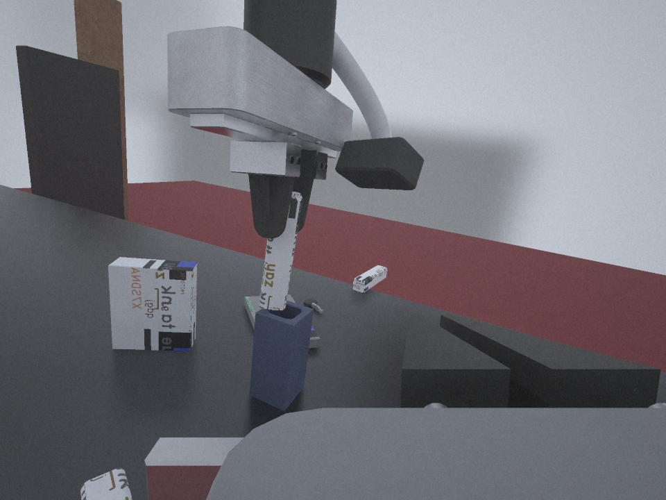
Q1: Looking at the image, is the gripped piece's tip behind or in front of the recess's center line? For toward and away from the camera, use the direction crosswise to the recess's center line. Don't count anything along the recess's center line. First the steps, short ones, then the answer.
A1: Tip at (272, 303), recess at (285, 310)
Gap along the axis ≈ 2.1 mm
Pushed straight in, it lands at (272, 306)
Its miss has a component of 3.2 px away from the viewer
Scale that way ≈ 0.68 px/mm
Offset = 3.2 / 0.68 = 4.7 mm
Final answer: Behind
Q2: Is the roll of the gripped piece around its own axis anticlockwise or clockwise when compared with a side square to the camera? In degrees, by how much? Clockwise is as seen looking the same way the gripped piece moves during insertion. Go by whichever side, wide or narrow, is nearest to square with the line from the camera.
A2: Anticlockwise, 3 degrees
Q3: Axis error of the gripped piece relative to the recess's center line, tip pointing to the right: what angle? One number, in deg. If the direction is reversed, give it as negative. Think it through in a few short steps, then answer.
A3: Tip at (272, 303)
50 mm back along its center line: (282, 235)
If it were straight, that would be at (278, 232)
The difference has a component of 3.7 px to the right
At about 1.59 px/mm, that's 3.7 / 1.59 = 2.3 mm
Its back end leans asin(2.3 / 50) = 3° that way, so its tip points to the left
Final answer: -3
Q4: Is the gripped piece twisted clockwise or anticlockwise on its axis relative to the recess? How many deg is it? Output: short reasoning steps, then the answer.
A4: Across its tip, its midline runs from (260, 302) to (284, 304)
Matched to the recess, that would run from (262, 299) to (282, 307)
So it's rolled about 32° anticlockwise
Final answer: Anticlockwise, 32 degrees
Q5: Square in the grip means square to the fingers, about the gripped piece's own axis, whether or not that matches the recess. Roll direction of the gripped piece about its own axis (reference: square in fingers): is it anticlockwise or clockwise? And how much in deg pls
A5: Anticlockwise, 31 degrees
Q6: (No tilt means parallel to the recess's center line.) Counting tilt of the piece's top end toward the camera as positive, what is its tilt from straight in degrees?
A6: 6°
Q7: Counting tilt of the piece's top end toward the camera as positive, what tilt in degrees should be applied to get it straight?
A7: -6°
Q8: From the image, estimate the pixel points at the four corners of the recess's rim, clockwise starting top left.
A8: (266, 311), (281, 301), (303, 309), (290, 319)
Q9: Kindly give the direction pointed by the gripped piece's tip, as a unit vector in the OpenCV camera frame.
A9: [-0.18, 0.91, 0.37]
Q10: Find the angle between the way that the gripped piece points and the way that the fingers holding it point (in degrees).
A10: 13 degrees
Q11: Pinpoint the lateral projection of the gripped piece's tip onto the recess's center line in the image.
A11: (285, 307)
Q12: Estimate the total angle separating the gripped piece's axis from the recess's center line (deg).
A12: 7 degrees
